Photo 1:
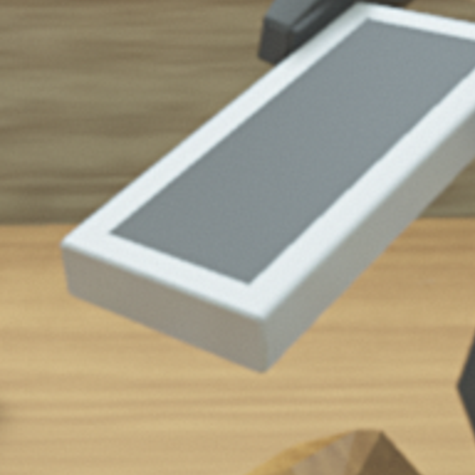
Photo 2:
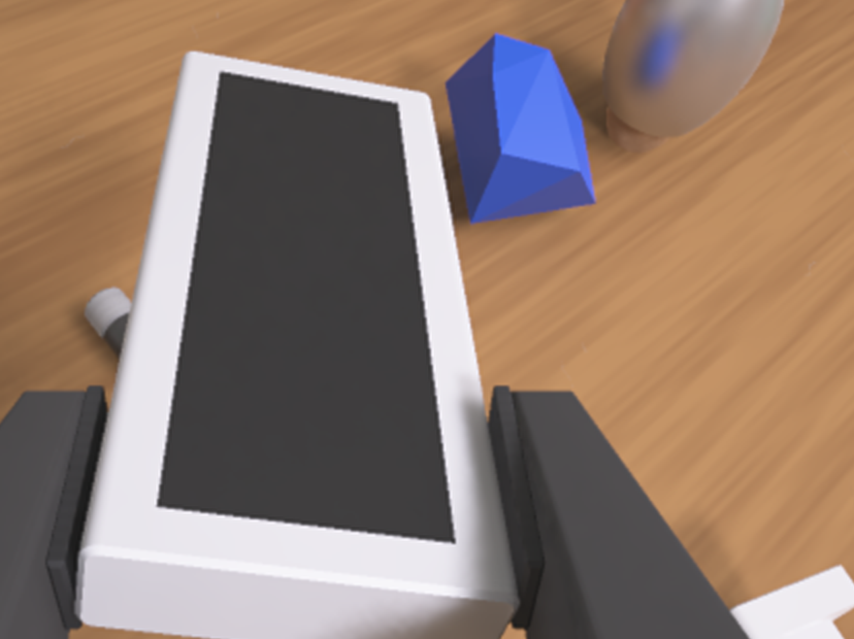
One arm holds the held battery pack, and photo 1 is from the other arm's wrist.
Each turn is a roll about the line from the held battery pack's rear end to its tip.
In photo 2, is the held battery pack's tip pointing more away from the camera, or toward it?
Away

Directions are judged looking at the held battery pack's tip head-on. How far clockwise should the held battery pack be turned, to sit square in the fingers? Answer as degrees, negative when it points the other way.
11
